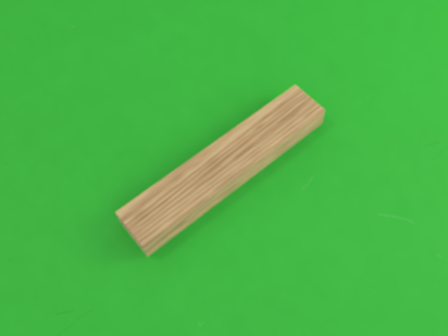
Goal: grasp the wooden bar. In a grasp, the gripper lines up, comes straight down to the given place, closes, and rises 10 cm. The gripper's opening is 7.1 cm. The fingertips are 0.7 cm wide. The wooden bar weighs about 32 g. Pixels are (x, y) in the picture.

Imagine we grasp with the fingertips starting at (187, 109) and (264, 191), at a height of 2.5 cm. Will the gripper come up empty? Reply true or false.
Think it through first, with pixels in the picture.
Way in: clear.
Between the pads: nothing. They close 1.0 cm short of it.
Answer: true
